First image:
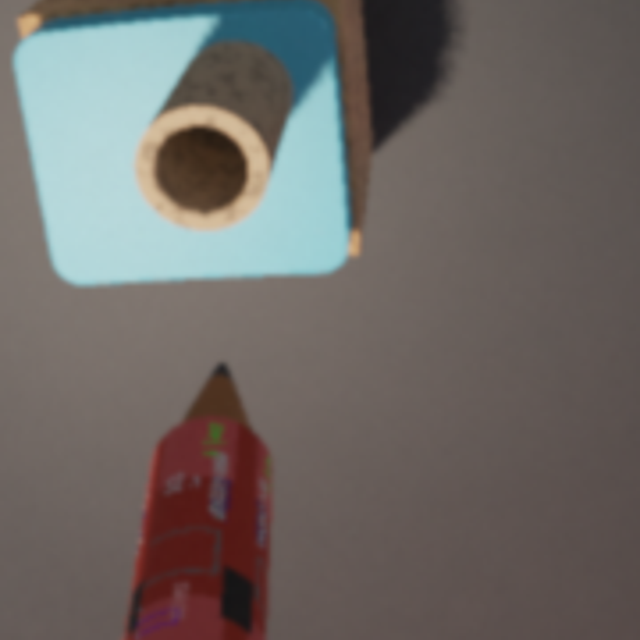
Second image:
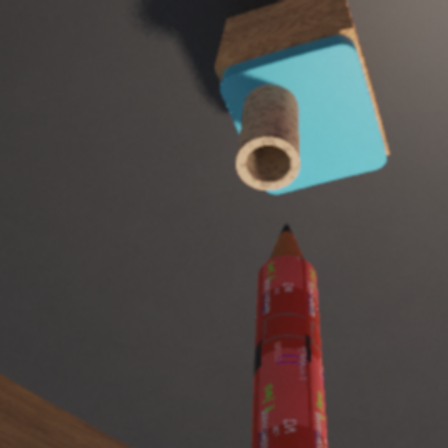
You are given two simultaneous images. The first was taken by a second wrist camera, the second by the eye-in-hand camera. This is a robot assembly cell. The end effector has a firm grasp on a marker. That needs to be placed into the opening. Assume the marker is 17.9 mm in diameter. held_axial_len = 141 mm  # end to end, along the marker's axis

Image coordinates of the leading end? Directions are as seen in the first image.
(222, 366)

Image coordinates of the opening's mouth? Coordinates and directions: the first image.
(201, 170)

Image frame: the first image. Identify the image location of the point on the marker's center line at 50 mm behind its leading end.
(204, 544)

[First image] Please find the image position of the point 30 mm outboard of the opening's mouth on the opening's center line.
(177, 222)

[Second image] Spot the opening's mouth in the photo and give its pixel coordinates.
(268, 164)

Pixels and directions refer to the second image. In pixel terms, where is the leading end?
(286, 226)

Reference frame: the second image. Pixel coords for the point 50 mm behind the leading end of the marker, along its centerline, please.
(287, 318)

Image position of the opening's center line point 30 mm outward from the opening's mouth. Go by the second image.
(266, 202)

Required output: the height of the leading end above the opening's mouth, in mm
66.2 mm

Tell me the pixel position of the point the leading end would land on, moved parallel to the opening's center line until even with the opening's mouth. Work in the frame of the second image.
(286, 134)

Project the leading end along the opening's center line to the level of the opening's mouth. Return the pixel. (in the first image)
(265, 221)

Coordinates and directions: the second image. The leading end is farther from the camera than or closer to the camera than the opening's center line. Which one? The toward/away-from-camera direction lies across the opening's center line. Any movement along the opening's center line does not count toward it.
Closer

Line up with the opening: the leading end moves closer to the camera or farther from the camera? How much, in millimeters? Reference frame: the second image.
Farther, 15.5 mm

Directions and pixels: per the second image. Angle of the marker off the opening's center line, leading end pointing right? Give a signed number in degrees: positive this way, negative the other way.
0

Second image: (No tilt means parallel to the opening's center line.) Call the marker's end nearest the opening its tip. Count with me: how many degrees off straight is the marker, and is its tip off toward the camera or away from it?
5 degrees, away from the camera.

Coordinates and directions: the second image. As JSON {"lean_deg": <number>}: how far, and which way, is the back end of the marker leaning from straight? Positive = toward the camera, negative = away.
{"lean_deg": 5}

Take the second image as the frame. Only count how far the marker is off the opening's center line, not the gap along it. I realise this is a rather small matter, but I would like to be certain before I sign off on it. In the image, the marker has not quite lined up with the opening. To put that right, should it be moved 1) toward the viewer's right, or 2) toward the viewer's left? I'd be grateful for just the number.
2
